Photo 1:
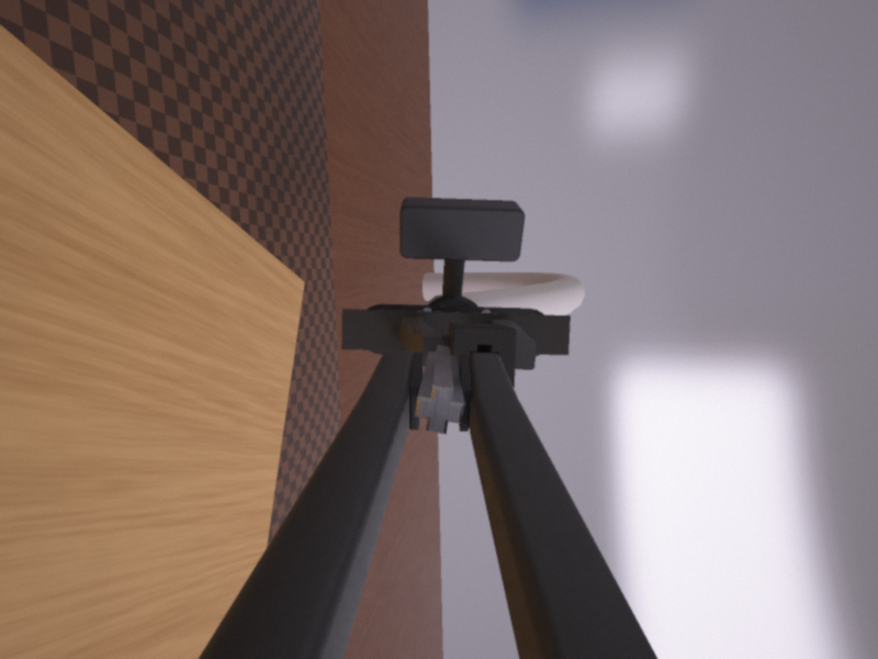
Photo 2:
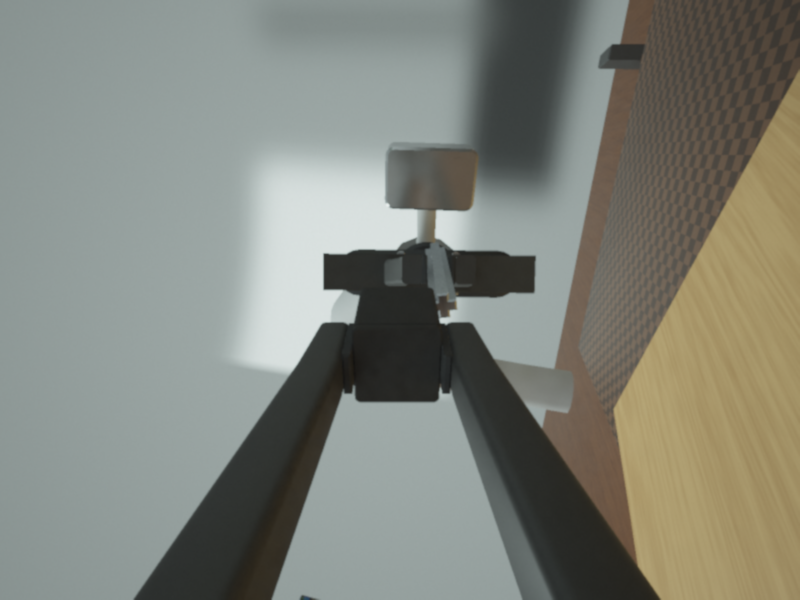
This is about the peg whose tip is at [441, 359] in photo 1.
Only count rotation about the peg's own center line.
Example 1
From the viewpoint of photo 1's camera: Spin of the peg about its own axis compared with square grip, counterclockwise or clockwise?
Clockwise
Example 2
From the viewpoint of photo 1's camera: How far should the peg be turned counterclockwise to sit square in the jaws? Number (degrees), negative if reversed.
7.3
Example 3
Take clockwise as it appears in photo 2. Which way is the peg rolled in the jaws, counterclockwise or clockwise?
Counterclockwise
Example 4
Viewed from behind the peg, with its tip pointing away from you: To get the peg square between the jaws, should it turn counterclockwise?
Yes
